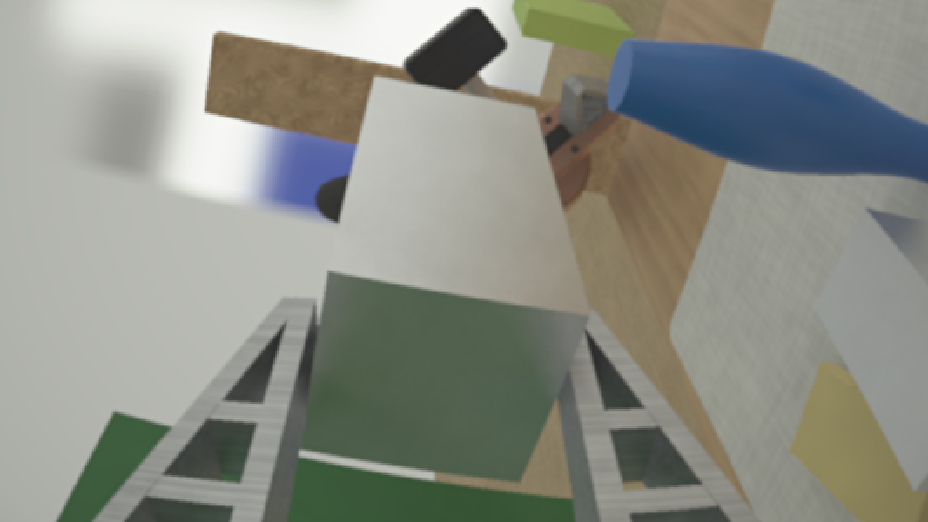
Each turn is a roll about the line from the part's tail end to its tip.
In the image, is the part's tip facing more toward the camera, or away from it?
Away

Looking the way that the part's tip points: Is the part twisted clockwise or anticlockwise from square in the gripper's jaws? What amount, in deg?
11.1° clockwise
